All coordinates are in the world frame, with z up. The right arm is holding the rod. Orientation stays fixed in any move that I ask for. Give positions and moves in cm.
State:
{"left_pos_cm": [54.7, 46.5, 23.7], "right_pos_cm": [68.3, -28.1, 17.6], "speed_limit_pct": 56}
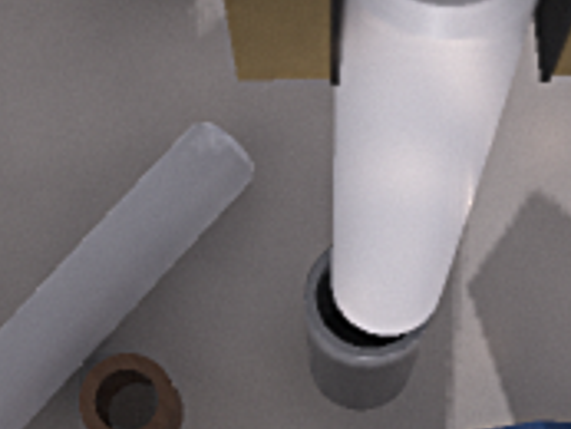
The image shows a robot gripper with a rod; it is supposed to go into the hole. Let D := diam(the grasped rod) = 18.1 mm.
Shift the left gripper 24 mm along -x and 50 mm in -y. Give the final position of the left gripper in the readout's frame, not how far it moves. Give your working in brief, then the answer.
Now at [54.7, 46.5, 23.7]
Move by [-2.4, -5.0, 0.0]
x: 54.7 - 2.4 = 52.3
y: 46.5 - 5.0 = 41.5
z: 23.7 + 0.0 = 23.7
Answer: [52.3, 41.5, 23.7]
